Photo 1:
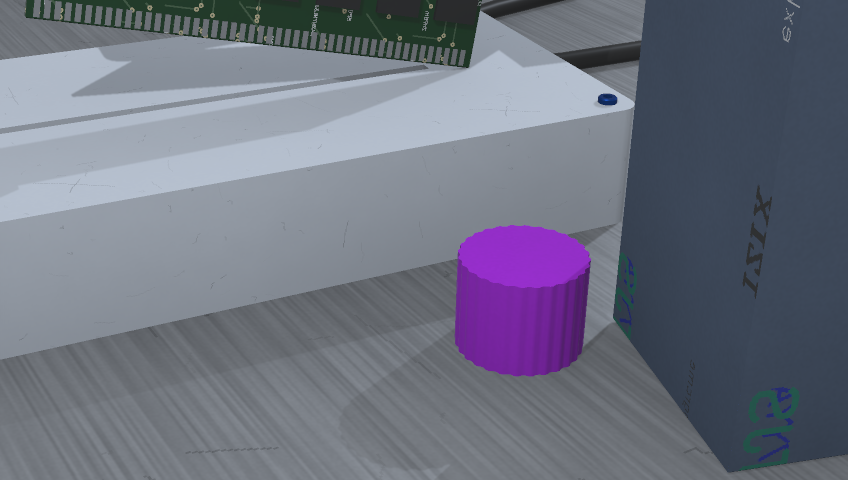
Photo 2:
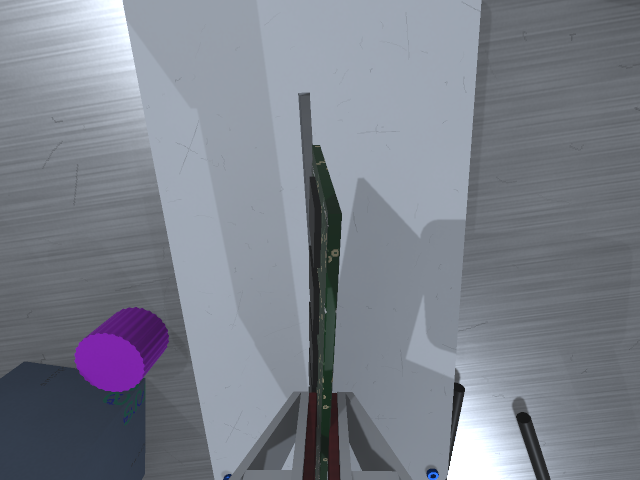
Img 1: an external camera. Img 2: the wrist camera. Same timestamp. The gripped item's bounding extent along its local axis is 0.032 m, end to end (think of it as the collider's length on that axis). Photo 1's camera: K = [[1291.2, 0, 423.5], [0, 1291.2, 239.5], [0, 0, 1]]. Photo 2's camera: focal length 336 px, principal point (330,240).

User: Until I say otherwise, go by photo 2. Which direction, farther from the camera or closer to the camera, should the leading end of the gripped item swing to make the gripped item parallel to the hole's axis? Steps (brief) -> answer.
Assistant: Leading end at (313,329)
30 mm back along its center line: (323,442)
If it were straight, that would be at (304,418)
The difference has a component of 26.4 px farther from the camera
At about 4.25 px/mm, that's 26.4 / 4.25 = 6.2 mm
Its rear end leans asin(6.2 / 30) = 12° that way, so its leading end points closer to the camera
Answer: Farther

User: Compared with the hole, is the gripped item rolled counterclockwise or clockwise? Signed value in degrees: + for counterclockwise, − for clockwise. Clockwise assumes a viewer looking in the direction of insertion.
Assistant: -4

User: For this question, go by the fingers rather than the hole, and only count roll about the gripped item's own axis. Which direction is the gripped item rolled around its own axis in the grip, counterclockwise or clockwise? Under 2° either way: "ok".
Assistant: ok

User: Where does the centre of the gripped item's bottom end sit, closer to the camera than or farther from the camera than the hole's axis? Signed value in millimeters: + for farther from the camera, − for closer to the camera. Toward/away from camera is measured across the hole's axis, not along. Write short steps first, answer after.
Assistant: Photo 2: leading end at (313,329), hole at (315,278)
Photo 1: leading end at (263,44), hole at (218,98)
Let g be the gap along the axis, d the offset away from photo 2's camera, and s the offset to the right in photo 2
s ≈ 1.0 mm
In photo 2 it looks 13.7 mm out along the axis: 0.4 g + 0.92 d - 0.01 s = 13.7
In photo 1 it looks 11.0 mm out along the axis: 0.93 g + 0.05 d + 0.36 s = 11.0
Solving: g = 10.9 mm, d = 10.2 mm
Answer: 10.2

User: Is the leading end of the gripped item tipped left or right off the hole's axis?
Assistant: Left

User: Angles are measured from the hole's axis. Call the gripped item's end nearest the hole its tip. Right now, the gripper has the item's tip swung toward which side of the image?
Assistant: Left
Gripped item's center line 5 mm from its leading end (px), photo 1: (266,21)
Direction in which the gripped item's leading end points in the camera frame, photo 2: [-0.11, -0.49, 0.86]
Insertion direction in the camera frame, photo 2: [0.01, -0.29, 0.96]
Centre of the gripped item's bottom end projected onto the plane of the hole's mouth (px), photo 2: (315,309)
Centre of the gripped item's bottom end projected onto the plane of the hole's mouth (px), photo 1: (265,92)
